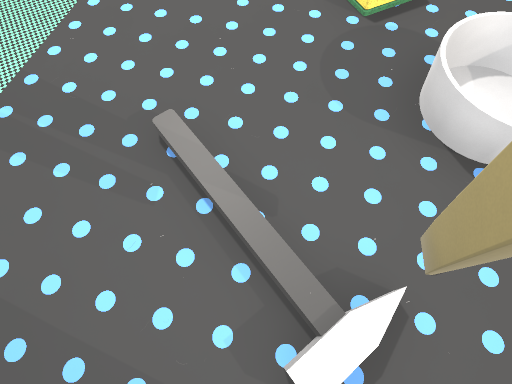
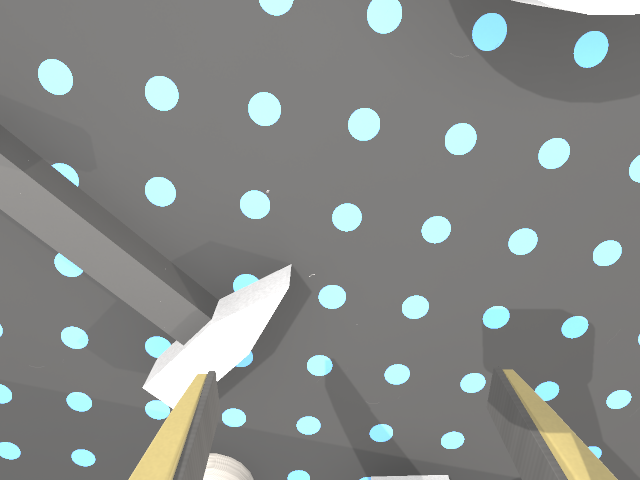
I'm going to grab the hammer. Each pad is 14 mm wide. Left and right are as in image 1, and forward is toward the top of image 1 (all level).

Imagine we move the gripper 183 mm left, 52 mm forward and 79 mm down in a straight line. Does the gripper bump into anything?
Yes.
